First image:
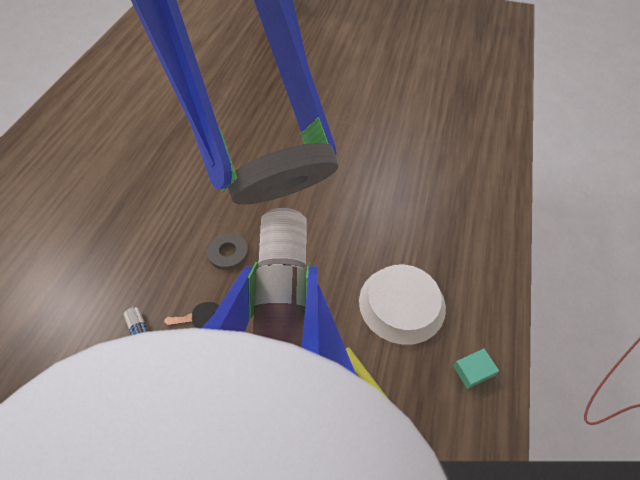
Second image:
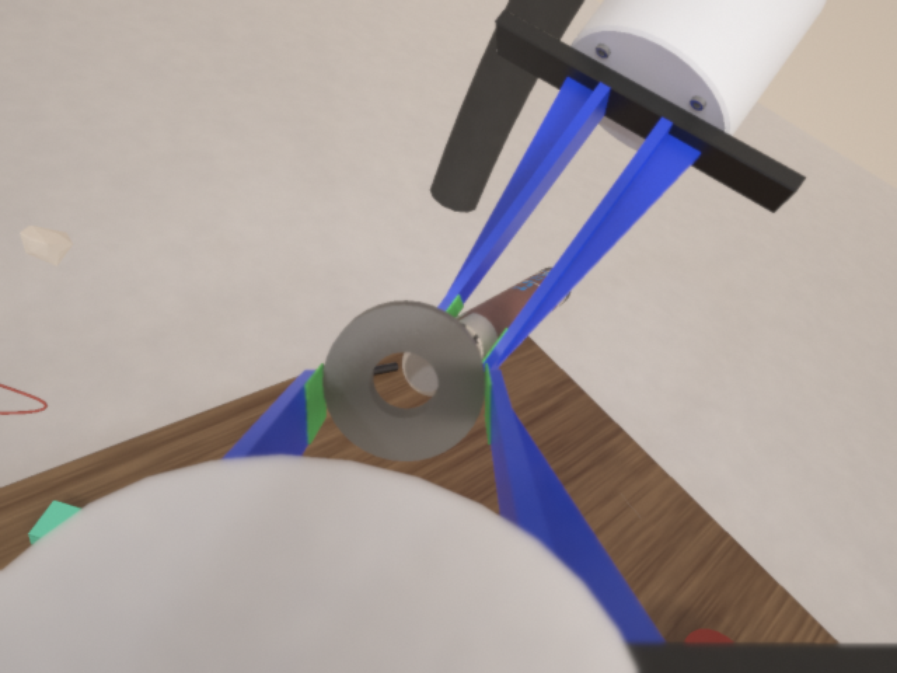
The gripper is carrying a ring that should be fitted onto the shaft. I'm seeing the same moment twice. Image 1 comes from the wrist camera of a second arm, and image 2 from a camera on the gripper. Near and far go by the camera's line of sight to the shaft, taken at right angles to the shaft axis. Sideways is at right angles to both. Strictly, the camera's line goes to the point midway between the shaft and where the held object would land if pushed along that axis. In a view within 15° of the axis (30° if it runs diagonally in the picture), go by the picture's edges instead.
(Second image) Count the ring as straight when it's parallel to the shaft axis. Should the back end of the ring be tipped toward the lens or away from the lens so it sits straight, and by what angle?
Away from the lens, 21.7°
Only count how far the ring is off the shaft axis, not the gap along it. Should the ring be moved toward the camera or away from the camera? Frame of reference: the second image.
away from the camera
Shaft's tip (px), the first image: (284, 214)
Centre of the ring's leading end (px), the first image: (286, 185)
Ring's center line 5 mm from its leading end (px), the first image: (282, 172)
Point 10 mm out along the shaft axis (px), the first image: (285, 189)
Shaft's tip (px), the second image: (424, 370)
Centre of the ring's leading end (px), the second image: (406, 377)
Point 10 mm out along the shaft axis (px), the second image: (407, 382)
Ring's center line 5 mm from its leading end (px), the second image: (404, 382)
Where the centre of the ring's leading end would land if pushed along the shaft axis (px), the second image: (425, 364)
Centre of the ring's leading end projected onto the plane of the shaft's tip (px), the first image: (285, 212)
